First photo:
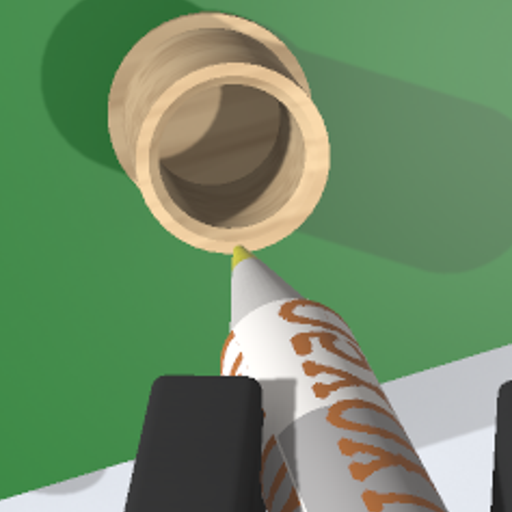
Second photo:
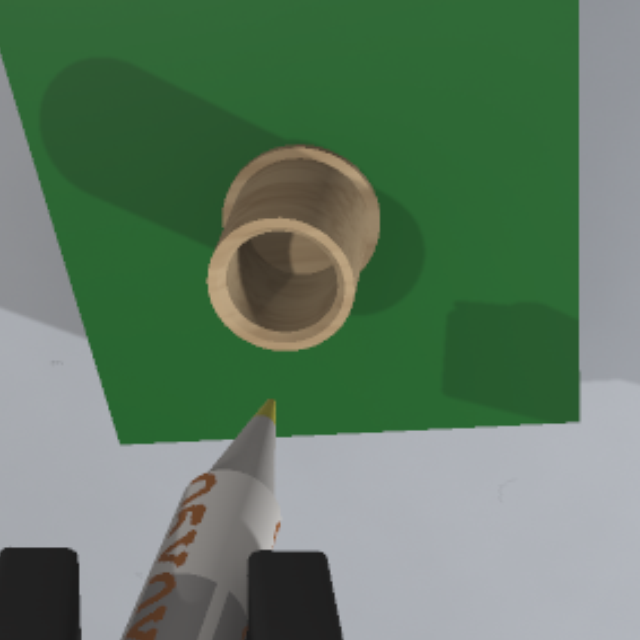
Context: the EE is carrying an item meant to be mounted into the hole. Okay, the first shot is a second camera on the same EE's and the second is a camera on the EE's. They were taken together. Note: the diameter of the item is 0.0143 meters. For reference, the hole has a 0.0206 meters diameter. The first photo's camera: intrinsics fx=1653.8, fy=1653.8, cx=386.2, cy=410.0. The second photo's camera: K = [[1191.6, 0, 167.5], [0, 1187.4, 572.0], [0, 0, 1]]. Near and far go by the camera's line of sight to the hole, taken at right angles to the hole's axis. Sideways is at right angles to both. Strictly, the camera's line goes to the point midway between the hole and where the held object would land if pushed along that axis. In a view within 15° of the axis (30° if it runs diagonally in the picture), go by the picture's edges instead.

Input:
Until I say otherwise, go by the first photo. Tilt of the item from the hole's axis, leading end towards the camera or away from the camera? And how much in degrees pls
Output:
Towards, 4.3 degrees
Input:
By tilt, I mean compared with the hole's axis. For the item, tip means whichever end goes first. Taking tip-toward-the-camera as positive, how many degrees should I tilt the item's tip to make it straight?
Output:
-4.3 degrees
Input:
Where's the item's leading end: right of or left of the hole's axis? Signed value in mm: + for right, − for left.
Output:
-4.4
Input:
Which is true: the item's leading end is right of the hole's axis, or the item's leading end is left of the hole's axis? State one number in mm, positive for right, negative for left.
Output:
-4.4
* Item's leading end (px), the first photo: [239, 250]
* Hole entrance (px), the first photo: [234, 160]
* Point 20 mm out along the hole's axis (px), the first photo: [255, 202]
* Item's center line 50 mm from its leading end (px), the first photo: [330, 455]
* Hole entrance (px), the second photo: [280, 287]
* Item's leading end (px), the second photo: [271, 402]
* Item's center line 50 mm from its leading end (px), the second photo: [198, 600]
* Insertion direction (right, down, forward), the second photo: [0.23, -0.67, 0.71]
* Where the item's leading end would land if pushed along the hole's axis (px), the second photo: [304, 286]
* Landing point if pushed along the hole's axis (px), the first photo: [201, 166]
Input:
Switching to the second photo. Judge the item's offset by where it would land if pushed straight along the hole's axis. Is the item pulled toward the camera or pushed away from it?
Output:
pulled
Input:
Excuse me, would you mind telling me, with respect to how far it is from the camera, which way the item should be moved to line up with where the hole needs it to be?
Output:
Farther from the camera
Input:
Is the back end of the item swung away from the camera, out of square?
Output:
No
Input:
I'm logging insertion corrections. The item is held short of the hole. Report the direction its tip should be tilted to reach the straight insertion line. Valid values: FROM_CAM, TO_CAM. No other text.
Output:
TO_CAM
